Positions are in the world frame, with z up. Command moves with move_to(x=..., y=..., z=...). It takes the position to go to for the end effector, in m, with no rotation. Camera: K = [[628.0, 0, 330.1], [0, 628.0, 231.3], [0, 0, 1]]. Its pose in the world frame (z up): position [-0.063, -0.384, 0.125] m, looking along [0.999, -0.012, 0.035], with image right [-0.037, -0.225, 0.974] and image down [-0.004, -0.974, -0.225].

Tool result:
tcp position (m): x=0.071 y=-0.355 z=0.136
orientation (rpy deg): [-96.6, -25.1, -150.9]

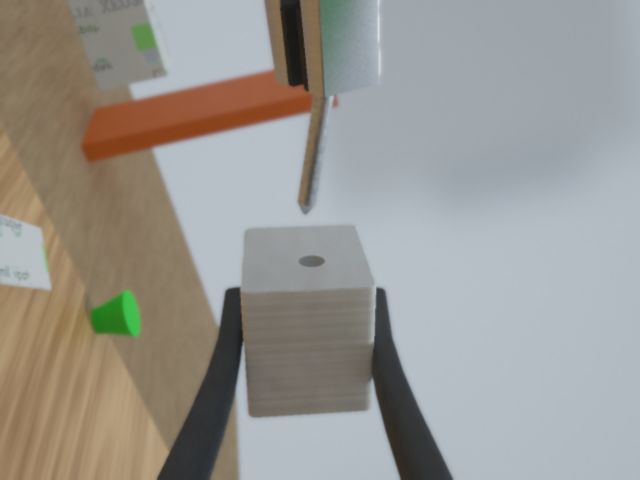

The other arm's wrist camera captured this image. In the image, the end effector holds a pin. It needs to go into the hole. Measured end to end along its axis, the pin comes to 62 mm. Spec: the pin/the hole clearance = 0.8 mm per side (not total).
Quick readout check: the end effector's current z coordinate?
0.136 m

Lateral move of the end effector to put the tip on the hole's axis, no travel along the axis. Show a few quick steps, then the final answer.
Now at x=0.071 y=-0.355 z=0.136
Move by x=-0.003 y=-0.002 z=0.001
x: 0.071 - 0.003 = 0.068
y: -0.355 - 0.002 = -0.357
z: 0.136 + 0.001 = 0.137
Answer: move_to(x=0.068, y=-0.357, z=0.137)
